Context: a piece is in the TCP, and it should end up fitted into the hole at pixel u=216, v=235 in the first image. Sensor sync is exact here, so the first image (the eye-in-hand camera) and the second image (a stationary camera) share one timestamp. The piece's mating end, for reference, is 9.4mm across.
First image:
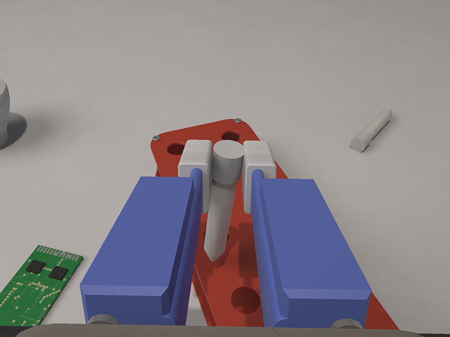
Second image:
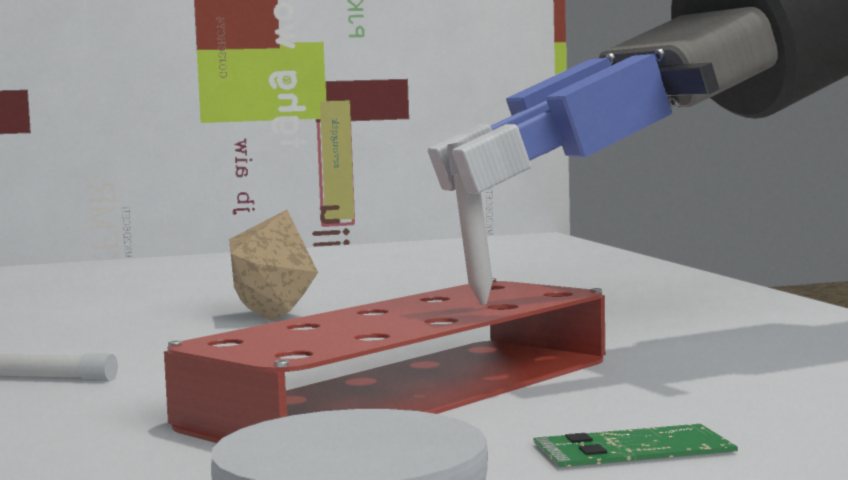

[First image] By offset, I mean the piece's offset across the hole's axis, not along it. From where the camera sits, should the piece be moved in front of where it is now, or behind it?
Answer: behind
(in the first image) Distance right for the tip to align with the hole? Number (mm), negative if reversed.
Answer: 2
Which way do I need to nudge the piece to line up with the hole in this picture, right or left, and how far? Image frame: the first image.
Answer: Right, 2 mm
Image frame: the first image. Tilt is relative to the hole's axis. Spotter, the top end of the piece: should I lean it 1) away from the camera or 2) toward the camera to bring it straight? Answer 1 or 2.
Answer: 2
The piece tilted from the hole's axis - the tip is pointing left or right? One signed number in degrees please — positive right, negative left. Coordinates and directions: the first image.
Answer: -6
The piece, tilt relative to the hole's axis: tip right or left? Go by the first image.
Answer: left
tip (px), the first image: (212, 259)
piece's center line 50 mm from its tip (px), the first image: (225, 175)
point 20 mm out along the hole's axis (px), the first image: (216, 208)
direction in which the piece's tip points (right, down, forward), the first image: [-0.11, 0.78, 0.62]
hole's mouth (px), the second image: (441, 320)
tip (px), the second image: (483, 304)
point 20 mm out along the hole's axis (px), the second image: (439, 268)
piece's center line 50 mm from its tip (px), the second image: (465, 174)
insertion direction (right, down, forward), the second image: [0.03, 0.99, 0.11]
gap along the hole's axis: 5 mm
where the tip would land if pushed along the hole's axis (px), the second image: (483, 316)
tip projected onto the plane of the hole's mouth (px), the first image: (212, 265)
